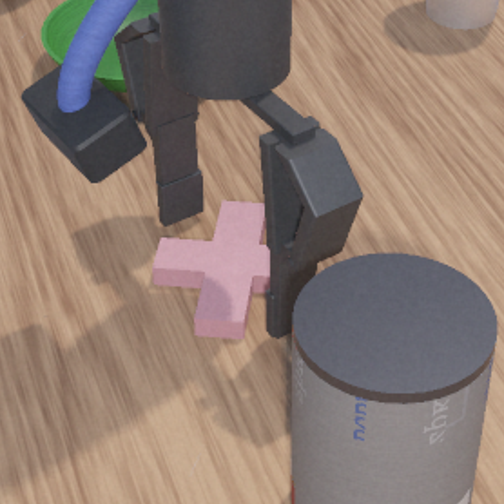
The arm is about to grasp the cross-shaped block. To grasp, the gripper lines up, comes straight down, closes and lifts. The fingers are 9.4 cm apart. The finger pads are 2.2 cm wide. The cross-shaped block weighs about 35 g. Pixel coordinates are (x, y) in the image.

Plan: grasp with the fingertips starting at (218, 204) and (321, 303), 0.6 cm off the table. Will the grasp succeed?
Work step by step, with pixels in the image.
Way in: clear.
The fingers overlap it by 0.5 cm from their tips.
Width at the pads: 7.6 cm
Once gripped, the pads press on it head-on.
Weight: about 35 g
Center of mass: (232, 266), 2.0 cm horizontally from the middle of where it's gripped
The pads can hold that.
Answer: Yes
